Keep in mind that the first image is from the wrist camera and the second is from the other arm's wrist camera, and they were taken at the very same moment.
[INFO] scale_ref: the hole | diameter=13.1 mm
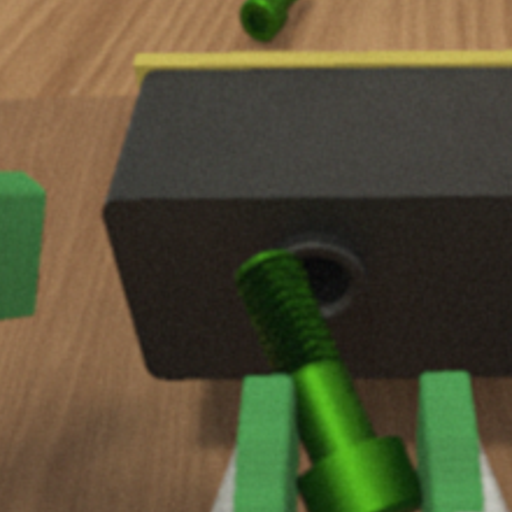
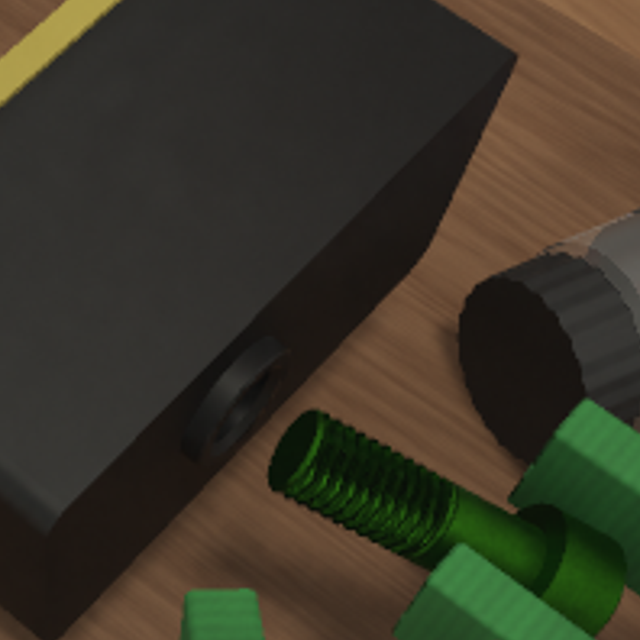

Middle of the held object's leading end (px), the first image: (266, 268)
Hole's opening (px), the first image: (314, 287)
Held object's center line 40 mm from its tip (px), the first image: (357, 482)
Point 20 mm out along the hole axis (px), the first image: (312, 363)
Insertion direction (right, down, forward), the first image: [-0.01, -0.77, 0.64]
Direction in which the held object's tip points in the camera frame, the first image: [-0.39, -0.89, 0.25]
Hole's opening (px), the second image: (246, 411)
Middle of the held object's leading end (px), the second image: (292, 448)
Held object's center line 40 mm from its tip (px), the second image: (535, 577)
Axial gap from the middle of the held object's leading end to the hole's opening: 0.0110 m
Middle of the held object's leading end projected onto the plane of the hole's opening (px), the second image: (225, 397)
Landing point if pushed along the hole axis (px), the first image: (269, 228)
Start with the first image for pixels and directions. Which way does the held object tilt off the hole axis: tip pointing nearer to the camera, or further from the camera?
Nearer
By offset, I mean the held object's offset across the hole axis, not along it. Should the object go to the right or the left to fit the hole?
It should go to the right.
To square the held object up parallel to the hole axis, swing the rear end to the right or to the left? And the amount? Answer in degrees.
Left, 24°
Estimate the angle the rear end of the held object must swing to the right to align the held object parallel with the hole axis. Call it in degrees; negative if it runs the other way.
-24
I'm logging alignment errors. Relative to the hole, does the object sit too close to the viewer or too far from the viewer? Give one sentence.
It sits too close to the viewer.
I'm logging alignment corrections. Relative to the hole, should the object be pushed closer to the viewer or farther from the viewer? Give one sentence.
It should be pushed farther from the viewer.
